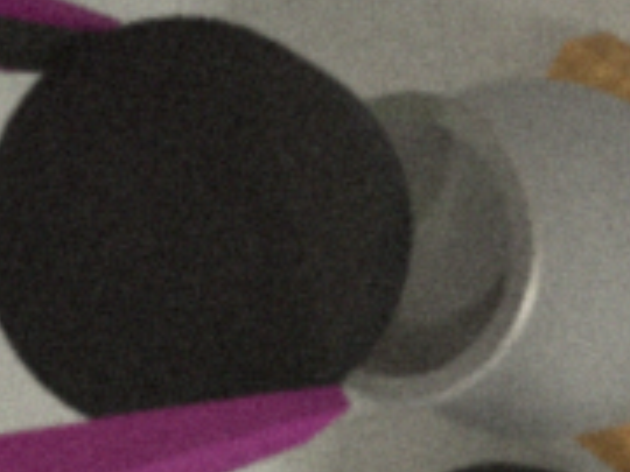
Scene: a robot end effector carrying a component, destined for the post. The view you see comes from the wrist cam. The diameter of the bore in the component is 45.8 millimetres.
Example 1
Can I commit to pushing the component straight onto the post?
Not yet. Swing the component's back end 19° away from the viewer, pivoting on its leading end. Move the component 13 mm toward the viewer. Then push it straight on.

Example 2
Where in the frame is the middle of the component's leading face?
(229, 232)

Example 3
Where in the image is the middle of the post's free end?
(394, 247)

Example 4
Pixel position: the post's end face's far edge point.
(273, 237)

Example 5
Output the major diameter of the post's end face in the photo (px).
303

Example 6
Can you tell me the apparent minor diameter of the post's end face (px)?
258

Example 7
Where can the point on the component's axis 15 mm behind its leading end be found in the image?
(187, 227)

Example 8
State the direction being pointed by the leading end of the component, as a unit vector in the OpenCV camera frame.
[0.22, 0.05, 0.98]

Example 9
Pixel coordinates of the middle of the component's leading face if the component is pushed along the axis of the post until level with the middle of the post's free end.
(319, 240)

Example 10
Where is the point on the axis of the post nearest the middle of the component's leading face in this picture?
(310, 240)
